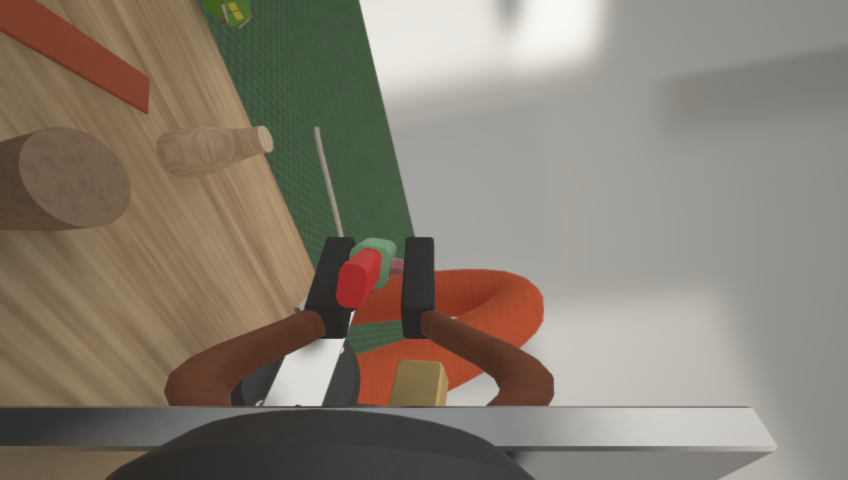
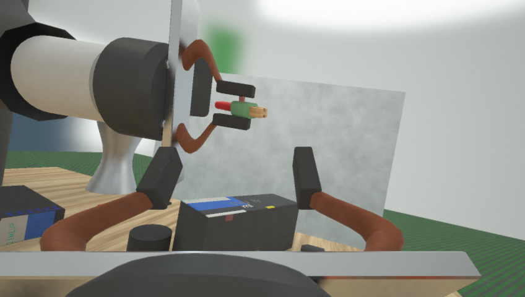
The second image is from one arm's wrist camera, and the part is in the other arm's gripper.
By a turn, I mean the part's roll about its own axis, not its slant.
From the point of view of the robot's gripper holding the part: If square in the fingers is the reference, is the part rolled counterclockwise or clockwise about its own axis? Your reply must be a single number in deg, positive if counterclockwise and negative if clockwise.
-9
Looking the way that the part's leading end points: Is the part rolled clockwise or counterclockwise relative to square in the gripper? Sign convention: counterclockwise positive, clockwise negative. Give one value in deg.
-9
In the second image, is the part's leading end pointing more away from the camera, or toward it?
Toward
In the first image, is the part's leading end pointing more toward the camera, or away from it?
Away
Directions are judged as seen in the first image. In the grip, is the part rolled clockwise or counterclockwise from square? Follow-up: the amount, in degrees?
Clockwise, 9°
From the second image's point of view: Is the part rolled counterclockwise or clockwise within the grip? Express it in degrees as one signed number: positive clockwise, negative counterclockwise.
-9
